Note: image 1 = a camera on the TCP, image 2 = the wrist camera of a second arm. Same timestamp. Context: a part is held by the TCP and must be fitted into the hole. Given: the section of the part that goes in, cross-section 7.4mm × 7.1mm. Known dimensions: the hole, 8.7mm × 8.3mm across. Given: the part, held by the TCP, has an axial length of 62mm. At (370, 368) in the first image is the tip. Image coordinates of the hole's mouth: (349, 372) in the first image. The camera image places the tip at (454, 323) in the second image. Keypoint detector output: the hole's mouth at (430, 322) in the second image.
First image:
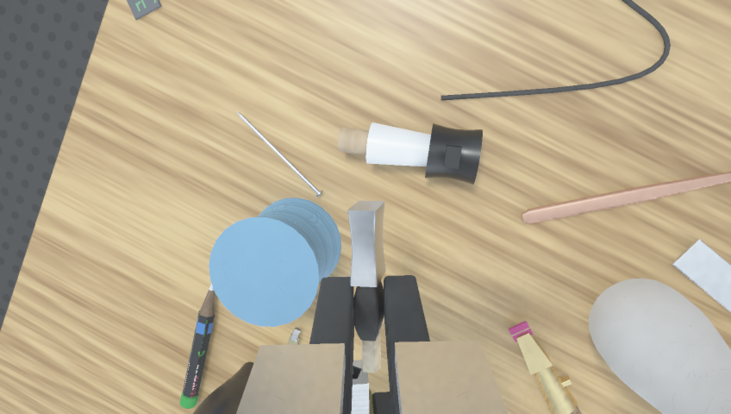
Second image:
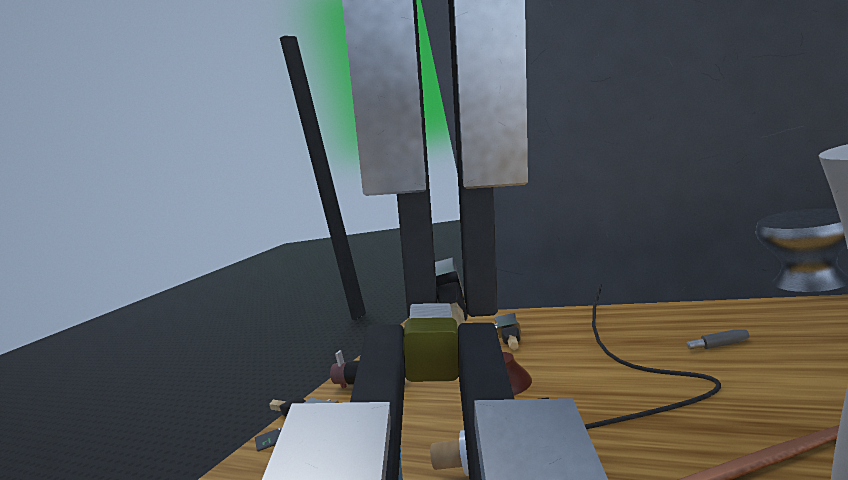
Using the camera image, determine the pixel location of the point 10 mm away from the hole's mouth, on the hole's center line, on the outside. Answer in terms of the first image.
(348, 349)
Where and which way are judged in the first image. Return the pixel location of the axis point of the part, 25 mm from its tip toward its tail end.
(369, 305)
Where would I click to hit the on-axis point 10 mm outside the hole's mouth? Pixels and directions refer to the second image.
(430, 310)
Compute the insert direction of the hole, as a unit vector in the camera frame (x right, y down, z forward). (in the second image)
[0.00, 0.30, -0.95]
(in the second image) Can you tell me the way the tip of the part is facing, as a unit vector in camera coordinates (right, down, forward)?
[-0.01, 0.17, -0.98]
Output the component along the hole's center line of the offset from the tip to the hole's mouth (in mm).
0.6
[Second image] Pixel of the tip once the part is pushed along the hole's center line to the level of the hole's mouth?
(454, 323)
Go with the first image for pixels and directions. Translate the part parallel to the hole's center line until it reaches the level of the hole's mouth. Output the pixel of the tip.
(370, 369)
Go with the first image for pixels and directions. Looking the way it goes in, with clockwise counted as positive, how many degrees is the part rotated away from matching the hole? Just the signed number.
+14
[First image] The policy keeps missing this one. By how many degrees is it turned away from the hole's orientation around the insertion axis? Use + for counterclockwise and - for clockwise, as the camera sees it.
-14°
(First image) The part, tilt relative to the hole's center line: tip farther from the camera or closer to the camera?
closer
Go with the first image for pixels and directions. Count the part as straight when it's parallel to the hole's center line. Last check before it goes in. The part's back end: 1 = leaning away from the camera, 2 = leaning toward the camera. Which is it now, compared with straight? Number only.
1
